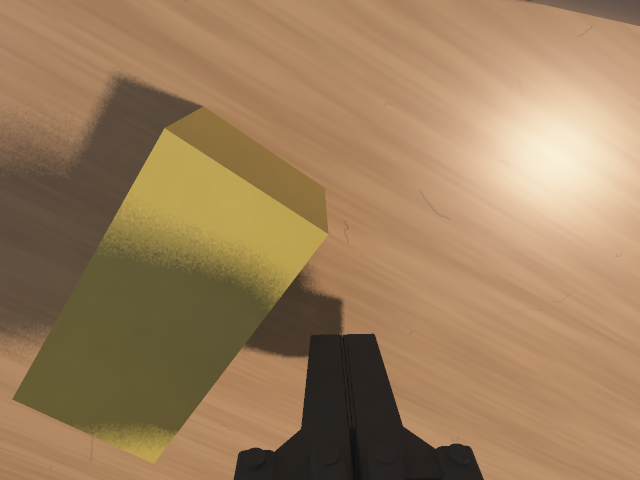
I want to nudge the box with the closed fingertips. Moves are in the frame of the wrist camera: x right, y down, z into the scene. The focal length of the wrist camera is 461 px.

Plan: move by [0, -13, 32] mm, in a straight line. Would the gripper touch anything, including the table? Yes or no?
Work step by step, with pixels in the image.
Path of the gripper's tip: [342, 365] to [337, 306]
Height above the table: 16 mm to -19 mm
After 16 mm, a finger hits the table at [340, 307].
Answer: Yes
